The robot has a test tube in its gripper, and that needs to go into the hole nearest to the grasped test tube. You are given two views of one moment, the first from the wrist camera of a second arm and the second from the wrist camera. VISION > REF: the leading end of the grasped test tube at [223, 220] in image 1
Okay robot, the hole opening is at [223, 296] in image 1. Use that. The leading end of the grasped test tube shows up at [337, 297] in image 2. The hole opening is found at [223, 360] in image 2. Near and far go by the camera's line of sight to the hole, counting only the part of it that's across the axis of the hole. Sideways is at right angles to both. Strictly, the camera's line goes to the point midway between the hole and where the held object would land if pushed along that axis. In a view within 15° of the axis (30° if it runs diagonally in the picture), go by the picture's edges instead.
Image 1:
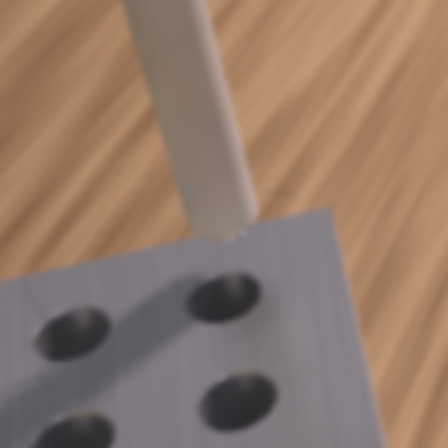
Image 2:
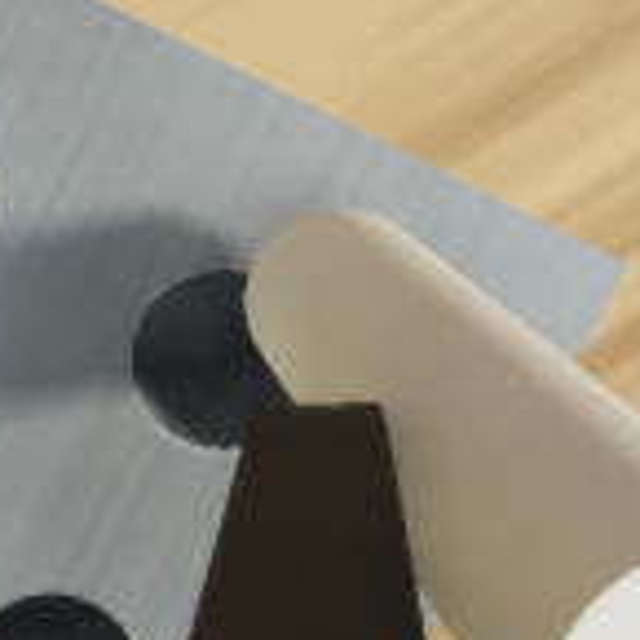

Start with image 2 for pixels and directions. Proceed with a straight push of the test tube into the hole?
Not yet. Swing the test tube's rear end 2 degrees up in the image, pivoting on its tip. Move the test tube 6.8 mm left and 6.1 mm down in the image. Then push it straight in.
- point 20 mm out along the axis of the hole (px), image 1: [197, 219]
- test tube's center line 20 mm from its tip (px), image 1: [201, 139]
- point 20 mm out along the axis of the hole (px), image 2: [248, 397]
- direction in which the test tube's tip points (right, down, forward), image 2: [0.09, -0.18, 0.98]
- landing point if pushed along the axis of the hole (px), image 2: [318, 281]
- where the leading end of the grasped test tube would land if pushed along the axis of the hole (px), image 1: [237, 264]
